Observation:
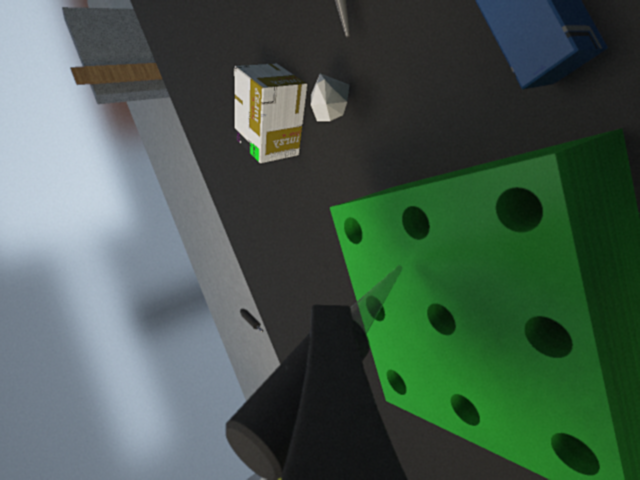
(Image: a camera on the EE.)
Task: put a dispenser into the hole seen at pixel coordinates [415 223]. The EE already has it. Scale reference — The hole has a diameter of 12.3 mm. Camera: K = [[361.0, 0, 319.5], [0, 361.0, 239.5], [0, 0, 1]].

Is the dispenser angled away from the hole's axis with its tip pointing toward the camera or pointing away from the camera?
Away
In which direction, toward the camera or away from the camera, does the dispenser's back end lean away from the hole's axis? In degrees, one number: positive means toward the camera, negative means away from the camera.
13
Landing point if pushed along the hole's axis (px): x=412, y=261
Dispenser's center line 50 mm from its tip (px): x=322, y=363
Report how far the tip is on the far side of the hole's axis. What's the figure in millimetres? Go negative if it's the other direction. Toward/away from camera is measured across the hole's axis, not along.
9.8
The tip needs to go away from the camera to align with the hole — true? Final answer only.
No
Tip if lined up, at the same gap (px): x=402, y=228
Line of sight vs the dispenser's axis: 40°
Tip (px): x=400, y=267
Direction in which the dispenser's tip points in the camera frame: [0.56, -0.44, 0.70]
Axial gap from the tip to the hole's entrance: 6.5 mm
